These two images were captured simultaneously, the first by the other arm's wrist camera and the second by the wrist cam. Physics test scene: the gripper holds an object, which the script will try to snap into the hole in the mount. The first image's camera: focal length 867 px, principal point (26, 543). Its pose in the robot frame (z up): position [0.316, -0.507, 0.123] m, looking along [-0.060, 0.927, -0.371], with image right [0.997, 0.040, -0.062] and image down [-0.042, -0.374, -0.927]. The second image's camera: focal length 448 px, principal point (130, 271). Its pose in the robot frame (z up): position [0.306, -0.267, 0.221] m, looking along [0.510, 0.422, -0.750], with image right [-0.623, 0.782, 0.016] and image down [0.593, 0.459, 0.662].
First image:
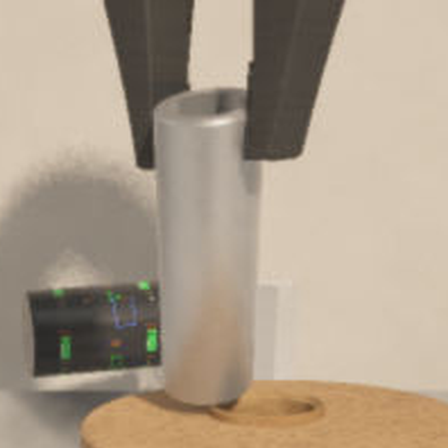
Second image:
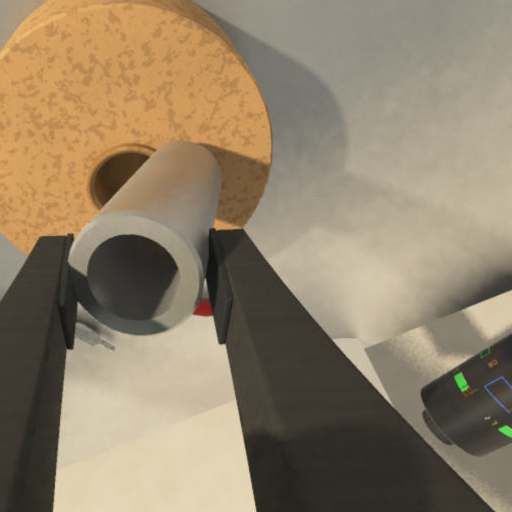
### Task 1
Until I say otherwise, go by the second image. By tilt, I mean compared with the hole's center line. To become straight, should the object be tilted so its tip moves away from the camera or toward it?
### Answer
It should be tilted so its tip moves toward the camera.
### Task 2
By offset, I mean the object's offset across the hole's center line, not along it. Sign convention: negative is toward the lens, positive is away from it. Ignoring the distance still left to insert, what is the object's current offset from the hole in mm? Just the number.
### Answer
-5
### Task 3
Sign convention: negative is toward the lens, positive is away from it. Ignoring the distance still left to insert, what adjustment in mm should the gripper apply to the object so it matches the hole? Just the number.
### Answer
5
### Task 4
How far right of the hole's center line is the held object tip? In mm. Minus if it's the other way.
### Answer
22
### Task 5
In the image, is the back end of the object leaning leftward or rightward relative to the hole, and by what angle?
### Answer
Leftward, 11.3°
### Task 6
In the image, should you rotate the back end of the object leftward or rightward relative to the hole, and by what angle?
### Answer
Rightward, 11.3°
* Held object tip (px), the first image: (207, 379)
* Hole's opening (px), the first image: (266, 403)
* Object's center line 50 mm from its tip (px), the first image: (208, 248)
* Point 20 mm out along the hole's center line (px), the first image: (269, 346)
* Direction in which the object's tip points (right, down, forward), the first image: [0.14, 0.73, 0.67]
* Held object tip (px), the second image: (181, 180)
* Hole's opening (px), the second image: (131, 189)
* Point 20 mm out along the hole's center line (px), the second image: (132, 215)
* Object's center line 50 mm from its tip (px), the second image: (162, 218)
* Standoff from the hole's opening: 7 mm
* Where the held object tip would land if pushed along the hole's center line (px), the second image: (180, 172)
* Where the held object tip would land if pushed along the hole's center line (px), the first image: (207, 399)
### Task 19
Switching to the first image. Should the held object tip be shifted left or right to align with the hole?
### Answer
Right
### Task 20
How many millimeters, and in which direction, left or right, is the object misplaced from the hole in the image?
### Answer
21 mm, left
